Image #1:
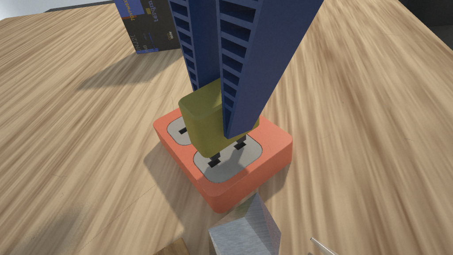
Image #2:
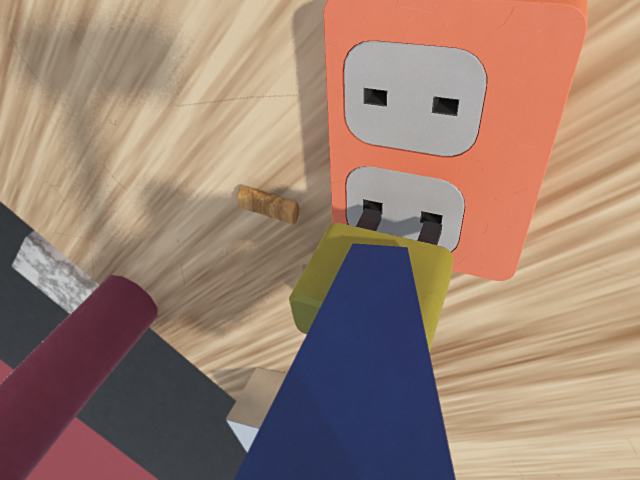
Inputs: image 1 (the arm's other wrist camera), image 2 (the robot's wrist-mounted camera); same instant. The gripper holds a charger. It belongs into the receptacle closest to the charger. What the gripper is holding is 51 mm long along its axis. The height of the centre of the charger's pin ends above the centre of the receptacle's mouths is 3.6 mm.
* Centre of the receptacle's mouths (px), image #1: [227, 153]
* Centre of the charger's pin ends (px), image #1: [228, 149]
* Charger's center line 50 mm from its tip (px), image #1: [219, 91]
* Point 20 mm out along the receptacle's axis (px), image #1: [222, 133]
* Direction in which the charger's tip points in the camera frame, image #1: [0.10, 0.67, 0.74]
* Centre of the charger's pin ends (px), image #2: [402, 219]
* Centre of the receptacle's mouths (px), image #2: [401, 212]
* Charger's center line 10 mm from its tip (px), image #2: [394, 238]
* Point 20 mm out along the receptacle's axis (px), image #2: [385, 247]
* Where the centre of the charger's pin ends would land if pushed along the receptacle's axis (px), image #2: [405, 213]
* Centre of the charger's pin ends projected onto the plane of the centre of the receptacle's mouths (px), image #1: [229, 152]

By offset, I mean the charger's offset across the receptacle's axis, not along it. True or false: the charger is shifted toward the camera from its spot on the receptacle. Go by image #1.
False

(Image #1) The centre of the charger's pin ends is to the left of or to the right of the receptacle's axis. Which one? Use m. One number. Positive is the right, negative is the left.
0.001

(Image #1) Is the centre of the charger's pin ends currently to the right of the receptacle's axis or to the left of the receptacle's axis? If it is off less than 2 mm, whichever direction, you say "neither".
neither

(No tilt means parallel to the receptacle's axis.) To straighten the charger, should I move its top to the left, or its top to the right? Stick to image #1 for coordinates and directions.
Top to the left

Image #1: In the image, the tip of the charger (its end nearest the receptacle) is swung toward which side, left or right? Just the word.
left

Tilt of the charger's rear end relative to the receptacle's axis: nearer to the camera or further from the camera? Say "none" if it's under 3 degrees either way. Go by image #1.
Nearer

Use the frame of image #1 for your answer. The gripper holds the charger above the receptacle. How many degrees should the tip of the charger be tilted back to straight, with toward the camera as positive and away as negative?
+6°
